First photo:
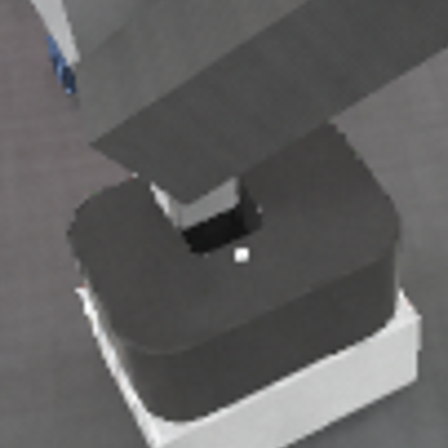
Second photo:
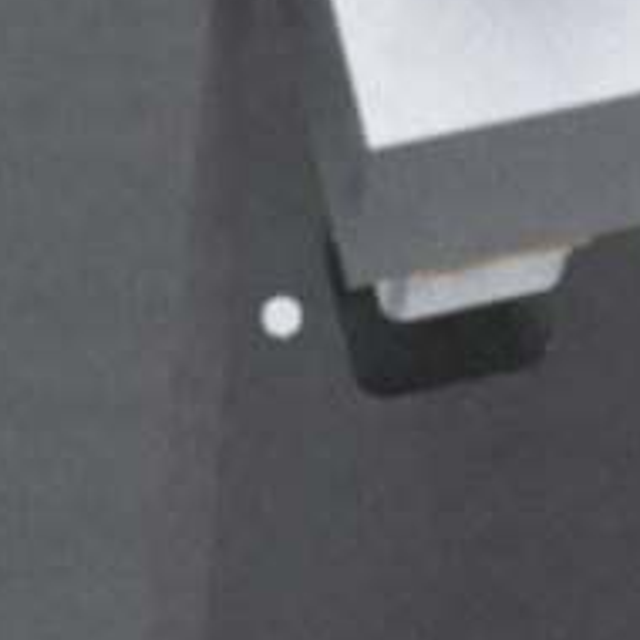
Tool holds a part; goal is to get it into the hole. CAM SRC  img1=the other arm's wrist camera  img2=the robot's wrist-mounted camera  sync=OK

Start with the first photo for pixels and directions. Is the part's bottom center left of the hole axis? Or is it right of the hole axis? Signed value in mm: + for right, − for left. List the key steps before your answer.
Bottom at [194, 194], hole at [215, 212]
Gap along the axis ≈ 4.3 mm
Pushed straight in, it lands at [198, 213]
Its miss has a component of 16.4 px left
Scale that way ≈ 7.05 px/mm
Offset = 16.4 / 7.05 = 2.3 mm
=> -2.3
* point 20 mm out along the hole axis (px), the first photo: [197, 117]
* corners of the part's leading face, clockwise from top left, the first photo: [150, 184], [210, 159], [239, 204], [178, 231]
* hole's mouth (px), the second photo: [436, 283]
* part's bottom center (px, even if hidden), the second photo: [452, 219]
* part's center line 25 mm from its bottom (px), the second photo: [497, 47]
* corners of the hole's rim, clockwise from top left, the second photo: [313, 209], [510, 166], [562, 359], [360, 405]
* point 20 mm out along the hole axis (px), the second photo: [466, 162]
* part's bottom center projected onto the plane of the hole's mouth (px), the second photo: [447, 243]
